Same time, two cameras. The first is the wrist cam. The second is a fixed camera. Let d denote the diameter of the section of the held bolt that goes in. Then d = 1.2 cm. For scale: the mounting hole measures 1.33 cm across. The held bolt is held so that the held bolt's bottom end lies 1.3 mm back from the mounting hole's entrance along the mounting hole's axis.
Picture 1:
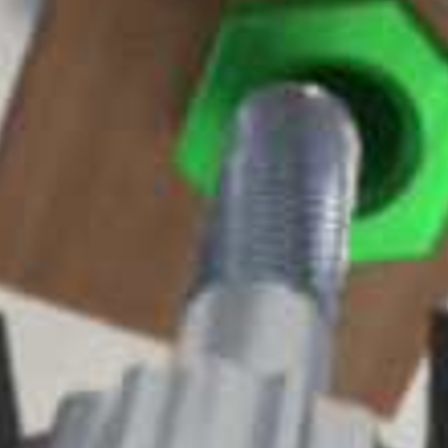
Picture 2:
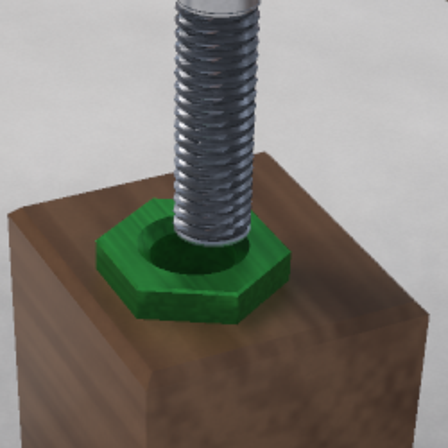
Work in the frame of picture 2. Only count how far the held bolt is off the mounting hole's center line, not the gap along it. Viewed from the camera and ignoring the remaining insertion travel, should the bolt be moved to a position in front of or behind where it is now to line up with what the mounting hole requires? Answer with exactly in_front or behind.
in_front
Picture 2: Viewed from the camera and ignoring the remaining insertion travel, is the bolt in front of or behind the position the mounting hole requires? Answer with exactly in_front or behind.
behind
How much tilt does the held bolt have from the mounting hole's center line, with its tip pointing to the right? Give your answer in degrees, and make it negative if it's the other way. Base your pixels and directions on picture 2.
0
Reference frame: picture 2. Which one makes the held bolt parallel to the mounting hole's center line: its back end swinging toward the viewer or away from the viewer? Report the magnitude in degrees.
Toward, 3°
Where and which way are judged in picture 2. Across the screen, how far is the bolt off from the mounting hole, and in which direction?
2.7 mm to the right
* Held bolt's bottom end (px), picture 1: (292, 139)
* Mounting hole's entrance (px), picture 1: (331, 140)
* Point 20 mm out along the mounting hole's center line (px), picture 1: (323, 241)
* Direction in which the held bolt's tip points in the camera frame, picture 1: [0.04, -0.53, 0.85]
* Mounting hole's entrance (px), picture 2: (193, 243)
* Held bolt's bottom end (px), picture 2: (211, 229)
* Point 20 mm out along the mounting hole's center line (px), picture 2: (195, 120)
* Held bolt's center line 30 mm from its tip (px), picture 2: (217, 34)
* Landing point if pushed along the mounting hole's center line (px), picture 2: (211, 236)
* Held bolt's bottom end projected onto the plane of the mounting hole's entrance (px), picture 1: (293, 134)
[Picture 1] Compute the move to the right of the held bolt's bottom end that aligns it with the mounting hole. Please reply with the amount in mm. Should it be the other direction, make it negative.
3.4
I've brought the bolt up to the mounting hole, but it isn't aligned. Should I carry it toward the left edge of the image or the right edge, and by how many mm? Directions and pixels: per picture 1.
The right edge, 3.4 mm
